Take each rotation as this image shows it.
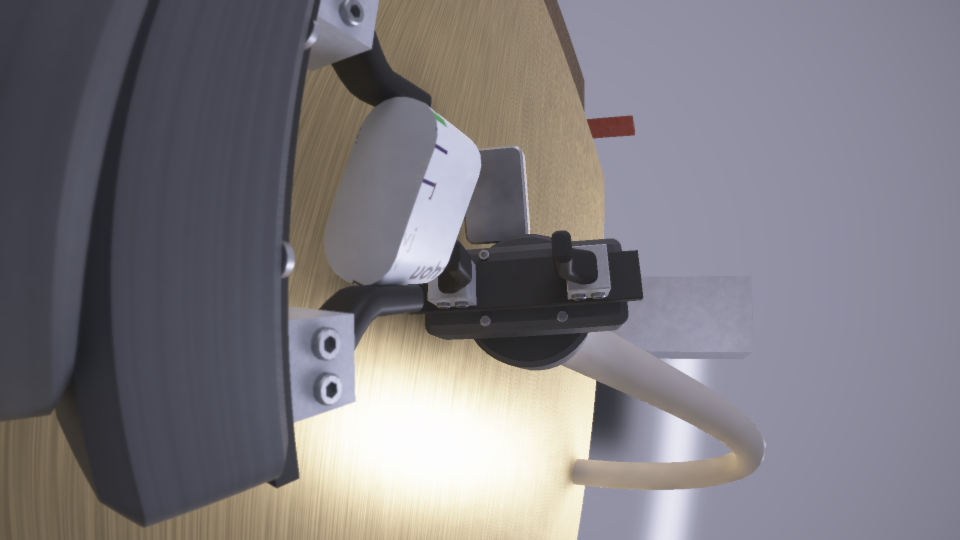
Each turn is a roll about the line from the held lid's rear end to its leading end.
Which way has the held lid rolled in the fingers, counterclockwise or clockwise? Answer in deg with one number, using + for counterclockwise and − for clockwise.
-20
